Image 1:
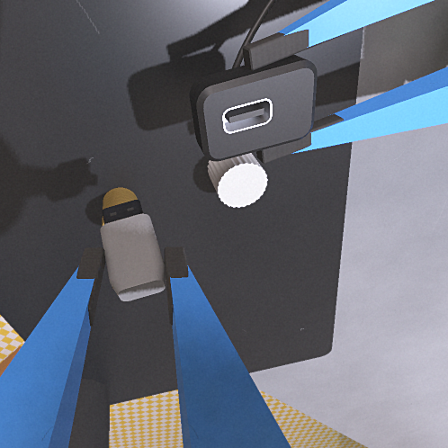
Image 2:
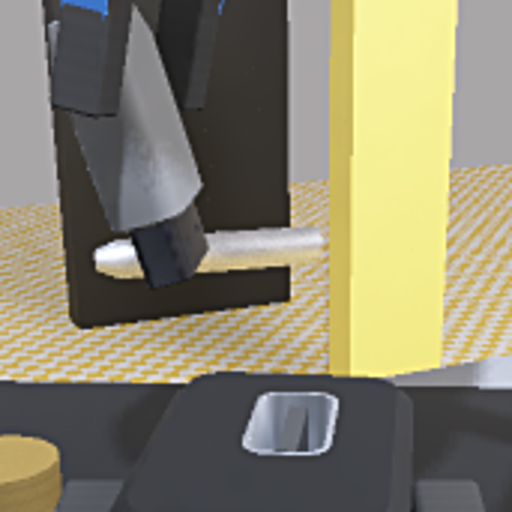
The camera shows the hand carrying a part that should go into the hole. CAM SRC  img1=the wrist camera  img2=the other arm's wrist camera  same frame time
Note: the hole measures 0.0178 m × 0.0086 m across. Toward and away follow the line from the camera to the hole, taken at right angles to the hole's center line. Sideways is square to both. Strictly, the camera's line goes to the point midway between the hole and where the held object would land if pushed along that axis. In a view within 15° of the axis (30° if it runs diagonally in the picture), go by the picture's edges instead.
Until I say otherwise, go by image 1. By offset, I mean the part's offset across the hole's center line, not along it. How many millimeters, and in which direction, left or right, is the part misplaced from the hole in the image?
60.8 mm, left
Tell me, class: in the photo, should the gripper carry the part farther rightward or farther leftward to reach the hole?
It should carry it farther rightward.
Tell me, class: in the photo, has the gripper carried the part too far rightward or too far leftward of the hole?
It has carried it too far leftward.
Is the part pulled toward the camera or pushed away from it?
pushed
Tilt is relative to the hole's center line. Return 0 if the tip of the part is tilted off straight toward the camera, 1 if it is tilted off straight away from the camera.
0
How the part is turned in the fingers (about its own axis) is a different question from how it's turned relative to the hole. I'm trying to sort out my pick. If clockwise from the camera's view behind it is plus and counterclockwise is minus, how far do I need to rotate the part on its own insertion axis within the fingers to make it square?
9°
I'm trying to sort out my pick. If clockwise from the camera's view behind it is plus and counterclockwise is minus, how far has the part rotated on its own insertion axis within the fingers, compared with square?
-9°
